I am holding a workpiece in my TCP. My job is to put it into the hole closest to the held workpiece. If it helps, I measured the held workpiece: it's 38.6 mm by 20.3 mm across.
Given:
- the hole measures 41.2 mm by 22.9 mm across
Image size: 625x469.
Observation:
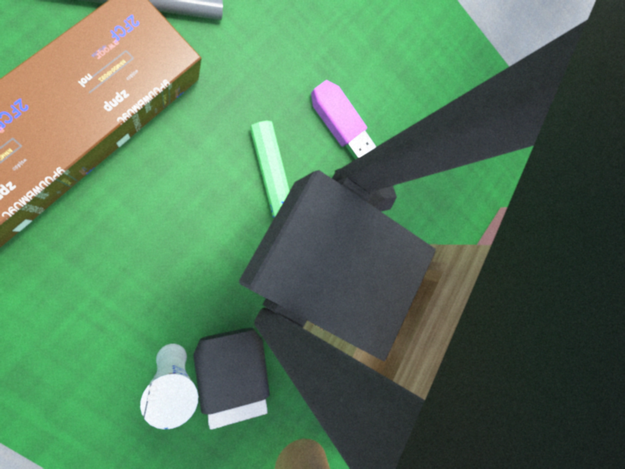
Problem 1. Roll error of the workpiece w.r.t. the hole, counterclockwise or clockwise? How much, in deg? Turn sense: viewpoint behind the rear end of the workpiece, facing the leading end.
1.3 degrees counterclockwise
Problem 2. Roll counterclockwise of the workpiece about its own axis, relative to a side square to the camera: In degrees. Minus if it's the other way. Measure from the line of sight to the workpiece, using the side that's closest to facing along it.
+10.0
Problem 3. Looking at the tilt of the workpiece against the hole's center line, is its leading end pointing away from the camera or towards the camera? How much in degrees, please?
0.0 degrees
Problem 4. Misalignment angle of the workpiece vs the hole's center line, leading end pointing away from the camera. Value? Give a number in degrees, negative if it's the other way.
0.0
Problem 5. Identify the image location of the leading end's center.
(395, 300)
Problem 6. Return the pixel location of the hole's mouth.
(393, 320)
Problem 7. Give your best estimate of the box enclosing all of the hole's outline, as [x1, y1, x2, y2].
[350, 264, 440, 391]
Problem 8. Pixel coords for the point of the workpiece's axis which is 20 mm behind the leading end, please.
(347, 272)
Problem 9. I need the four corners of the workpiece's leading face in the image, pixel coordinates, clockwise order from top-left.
(403, 252), (435, 252), (386, 359), (358, 345)
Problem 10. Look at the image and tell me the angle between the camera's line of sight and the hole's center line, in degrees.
57.8
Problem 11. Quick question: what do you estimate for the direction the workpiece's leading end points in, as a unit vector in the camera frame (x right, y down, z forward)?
[0.82, 0.50, 0.28]
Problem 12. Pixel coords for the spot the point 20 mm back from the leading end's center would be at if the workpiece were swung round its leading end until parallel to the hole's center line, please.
(347, 272)
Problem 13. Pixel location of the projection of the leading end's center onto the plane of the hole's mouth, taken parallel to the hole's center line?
(401, 304)
